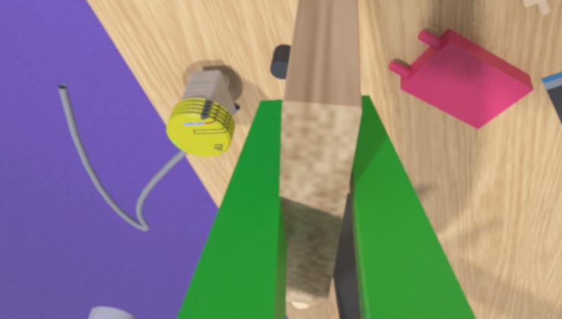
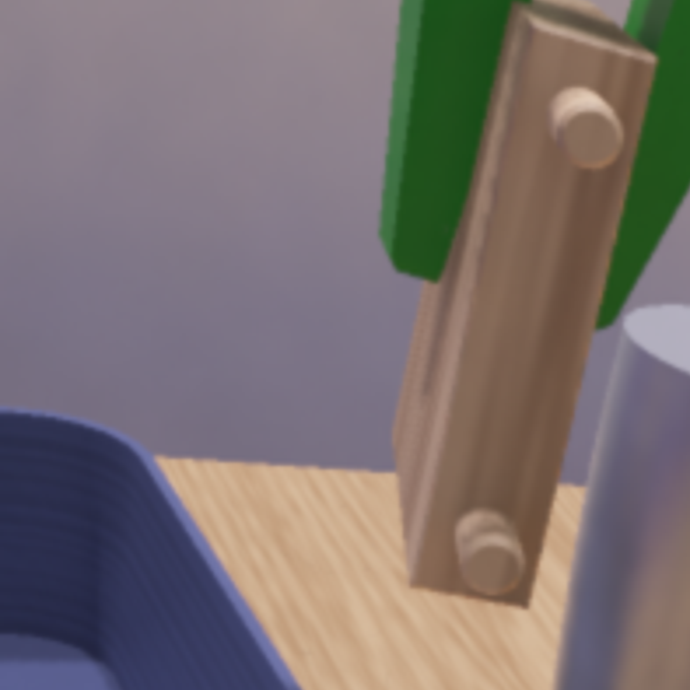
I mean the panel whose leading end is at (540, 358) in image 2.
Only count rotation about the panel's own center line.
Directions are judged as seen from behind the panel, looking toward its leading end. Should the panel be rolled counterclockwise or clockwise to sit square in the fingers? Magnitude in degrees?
Counterclockwise, 4 degrees
